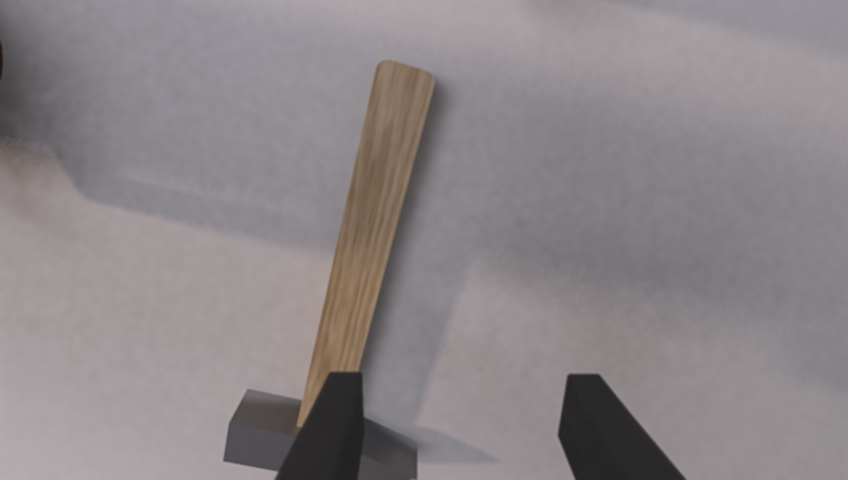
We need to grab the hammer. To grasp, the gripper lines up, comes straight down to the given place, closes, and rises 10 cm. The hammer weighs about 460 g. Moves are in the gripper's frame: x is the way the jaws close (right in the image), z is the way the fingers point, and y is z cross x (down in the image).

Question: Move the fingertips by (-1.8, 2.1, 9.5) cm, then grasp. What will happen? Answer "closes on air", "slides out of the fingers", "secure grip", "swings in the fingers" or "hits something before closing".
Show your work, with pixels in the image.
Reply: Open fingertips: (350, 303) and (461, 304)
Their height above the table: 0.8 cm
Way in: a finger hits the hammer at (329, 334).
Answer: hits something before closing

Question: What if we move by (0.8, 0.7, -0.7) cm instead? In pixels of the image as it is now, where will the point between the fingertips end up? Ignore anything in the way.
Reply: (493, 444)

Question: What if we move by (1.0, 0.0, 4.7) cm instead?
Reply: (478, 318)

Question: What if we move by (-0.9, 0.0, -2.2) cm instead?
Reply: (433, 472)

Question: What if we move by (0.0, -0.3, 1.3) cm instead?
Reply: (459, 365)
